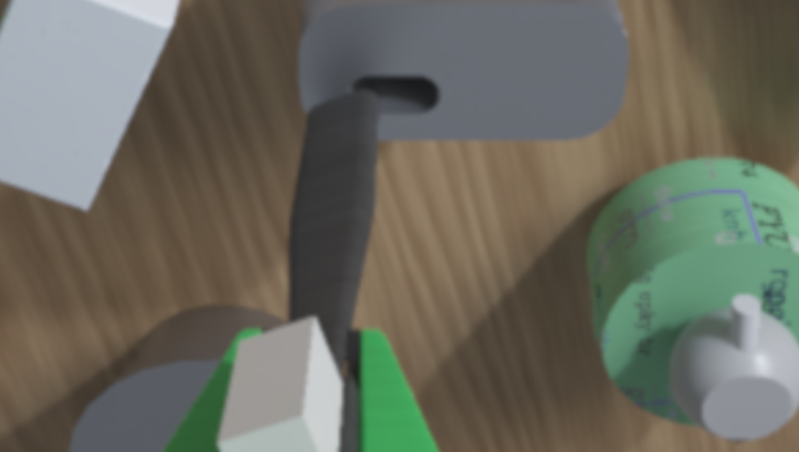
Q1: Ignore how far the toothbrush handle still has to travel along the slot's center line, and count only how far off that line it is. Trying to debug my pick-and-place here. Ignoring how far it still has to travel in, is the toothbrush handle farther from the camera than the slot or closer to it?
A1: Farther

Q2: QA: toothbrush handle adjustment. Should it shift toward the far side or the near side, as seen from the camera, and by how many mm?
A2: Near side, 1.3 mm

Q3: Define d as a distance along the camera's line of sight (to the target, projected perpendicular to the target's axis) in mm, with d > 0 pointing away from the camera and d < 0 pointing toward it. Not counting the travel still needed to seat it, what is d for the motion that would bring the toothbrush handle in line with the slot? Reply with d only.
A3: -1.3

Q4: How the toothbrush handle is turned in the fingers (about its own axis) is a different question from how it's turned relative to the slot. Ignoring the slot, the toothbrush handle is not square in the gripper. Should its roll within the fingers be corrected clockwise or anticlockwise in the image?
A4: Clockwise

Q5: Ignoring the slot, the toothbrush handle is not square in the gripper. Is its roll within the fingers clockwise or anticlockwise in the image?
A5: Anticlockwise

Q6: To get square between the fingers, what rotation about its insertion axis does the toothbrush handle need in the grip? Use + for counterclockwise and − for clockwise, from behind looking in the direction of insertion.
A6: -20°

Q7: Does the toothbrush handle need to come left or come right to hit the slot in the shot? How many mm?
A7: Right, 9.4 mm

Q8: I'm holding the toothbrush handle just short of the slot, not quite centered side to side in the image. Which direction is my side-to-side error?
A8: Leftward.

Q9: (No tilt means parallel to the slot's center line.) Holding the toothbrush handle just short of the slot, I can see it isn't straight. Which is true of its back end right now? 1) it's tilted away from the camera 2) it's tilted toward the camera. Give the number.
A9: 2

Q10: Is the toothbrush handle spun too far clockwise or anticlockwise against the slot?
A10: anticlockwise
